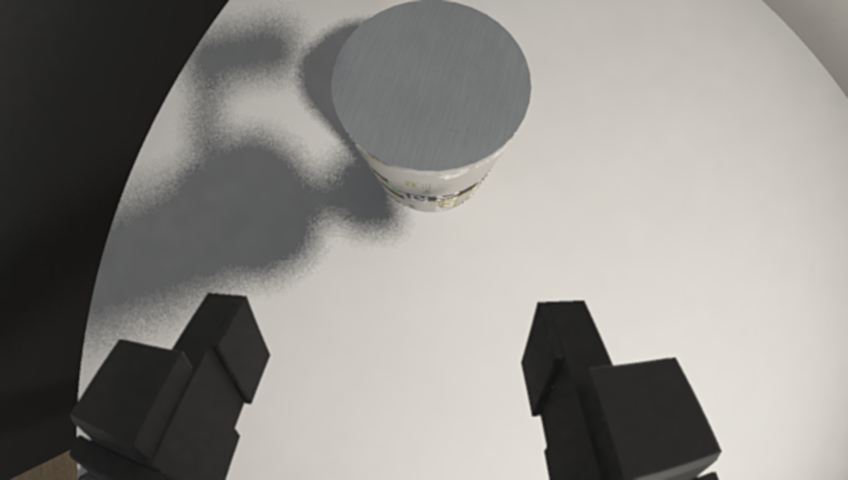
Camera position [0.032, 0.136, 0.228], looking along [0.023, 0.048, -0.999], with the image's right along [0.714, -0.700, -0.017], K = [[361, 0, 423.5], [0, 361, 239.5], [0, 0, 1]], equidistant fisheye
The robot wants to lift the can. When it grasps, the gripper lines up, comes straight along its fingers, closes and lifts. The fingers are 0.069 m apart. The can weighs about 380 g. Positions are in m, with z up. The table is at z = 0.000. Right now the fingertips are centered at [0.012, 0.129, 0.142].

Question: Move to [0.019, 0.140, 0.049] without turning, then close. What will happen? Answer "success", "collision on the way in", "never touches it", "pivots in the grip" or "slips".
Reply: never touches it

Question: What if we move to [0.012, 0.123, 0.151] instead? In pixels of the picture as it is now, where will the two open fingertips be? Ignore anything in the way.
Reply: [261, 353] and [556, 360]

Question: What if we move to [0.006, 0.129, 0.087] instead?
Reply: [310, 313] and [480, 317]

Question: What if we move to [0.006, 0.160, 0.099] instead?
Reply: [249, 259] and [426, 262]

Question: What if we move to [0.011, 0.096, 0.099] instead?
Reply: [369, 372] and [551, 370]
